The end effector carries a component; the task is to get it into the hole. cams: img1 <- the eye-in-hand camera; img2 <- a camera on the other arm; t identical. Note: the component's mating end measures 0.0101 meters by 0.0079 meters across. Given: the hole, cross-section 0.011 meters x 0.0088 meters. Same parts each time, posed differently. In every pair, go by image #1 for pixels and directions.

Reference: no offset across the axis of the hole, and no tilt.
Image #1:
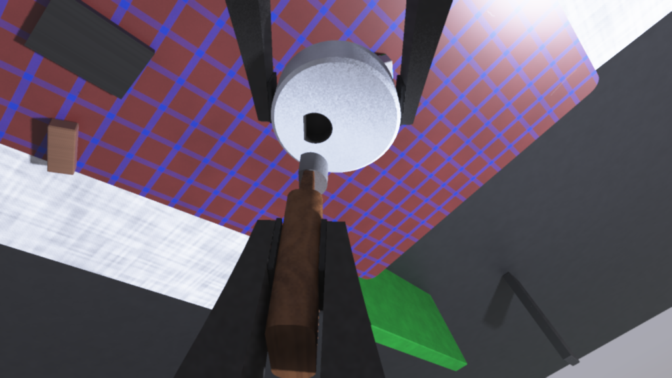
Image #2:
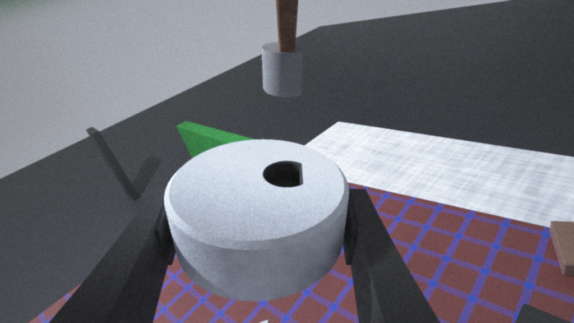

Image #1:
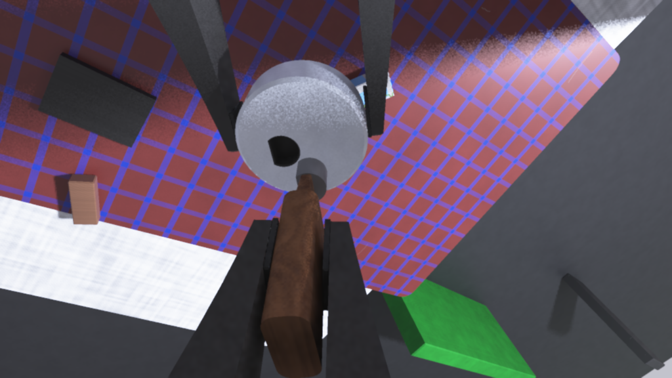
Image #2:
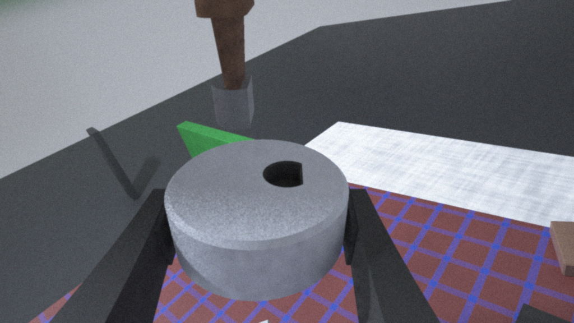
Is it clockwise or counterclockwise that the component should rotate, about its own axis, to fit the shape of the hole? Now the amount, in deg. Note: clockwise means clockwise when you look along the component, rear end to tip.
1° counterclockwise
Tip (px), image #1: [310, 171]
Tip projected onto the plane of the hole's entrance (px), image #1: [313, 146]

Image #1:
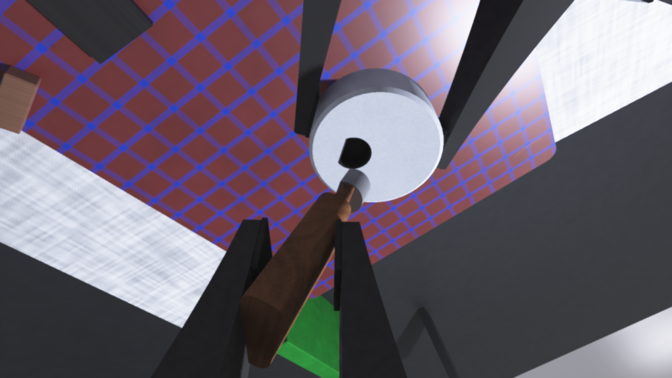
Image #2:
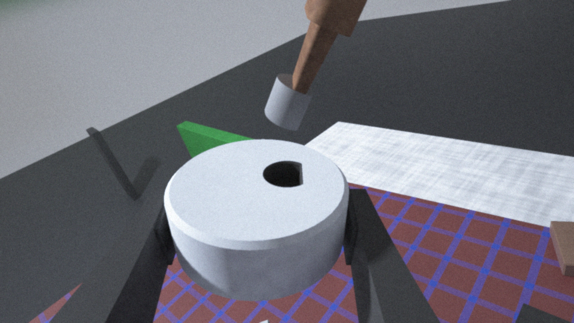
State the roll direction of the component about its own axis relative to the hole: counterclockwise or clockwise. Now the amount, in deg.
0°
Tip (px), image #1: [354, 183]
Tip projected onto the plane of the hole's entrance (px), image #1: [352, 158]

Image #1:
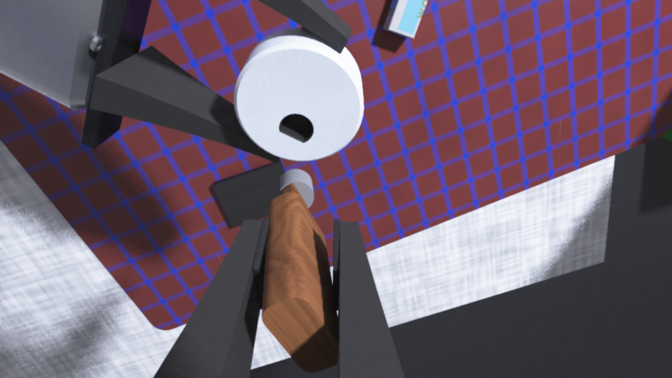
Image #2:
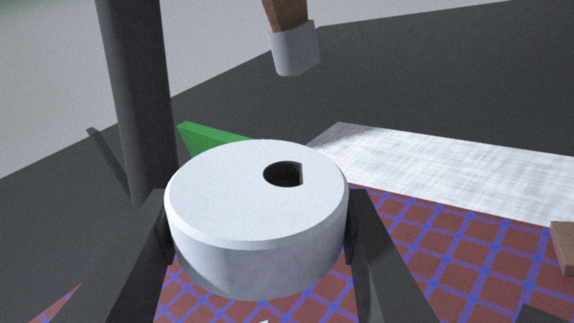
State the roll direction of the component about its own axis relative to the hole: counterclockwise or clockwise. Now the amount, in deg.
36° clockwise
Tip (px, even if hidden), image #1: [295, 183]
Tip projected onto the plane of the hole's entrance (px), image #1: [301, 139]

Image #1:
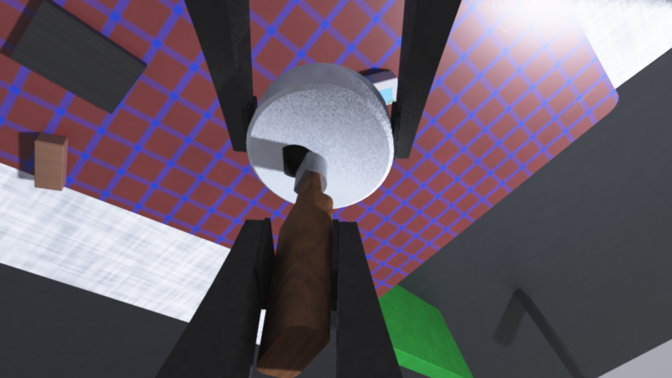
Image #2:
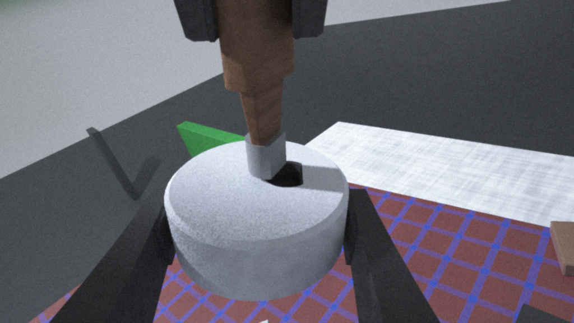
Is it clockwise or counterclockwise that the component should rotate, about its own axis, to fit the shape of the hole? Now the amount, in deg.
26° counterclockwise
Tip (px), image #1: [310, 165]
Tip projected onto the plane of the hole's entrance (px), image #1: [311, 163]

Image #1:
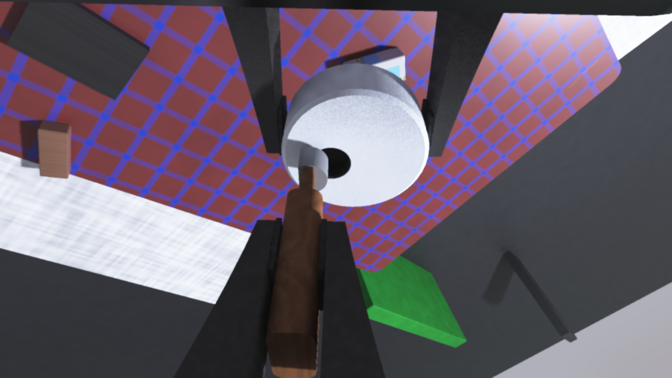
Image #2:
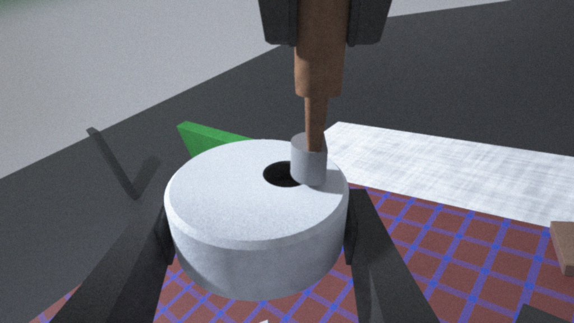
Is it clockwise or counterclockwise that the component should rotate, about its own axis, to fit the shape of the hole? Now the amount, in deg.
0°
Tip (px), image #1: [311, 160]
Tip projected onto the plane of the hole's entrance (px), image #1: [311, 157]
